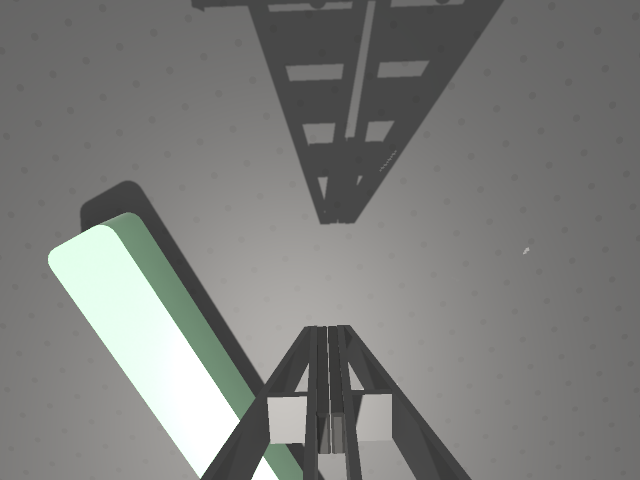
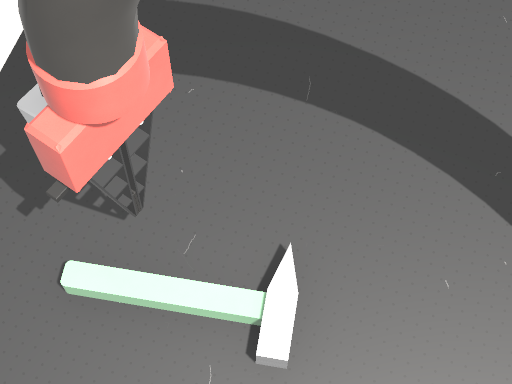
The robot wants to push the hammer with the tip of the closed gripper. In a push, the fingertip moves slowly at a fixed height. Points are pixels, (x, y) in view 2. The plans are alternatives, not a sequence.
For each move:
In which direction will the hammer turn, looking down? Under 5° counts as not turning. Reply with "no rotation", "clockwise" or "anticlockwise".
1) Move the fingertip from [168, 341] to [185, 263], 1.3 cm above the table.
clockwise
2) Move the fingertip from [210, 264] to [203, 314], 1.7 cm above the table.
anticlockwise
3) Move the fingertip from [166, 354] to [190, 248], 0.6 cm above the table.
clockwise
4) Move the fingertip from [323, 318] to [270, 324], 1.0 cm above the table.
clockwise
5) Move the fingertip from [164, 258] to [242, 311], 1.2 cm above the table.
anticlockwise
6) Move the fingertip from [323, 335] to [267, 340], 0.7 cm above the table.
clockwise
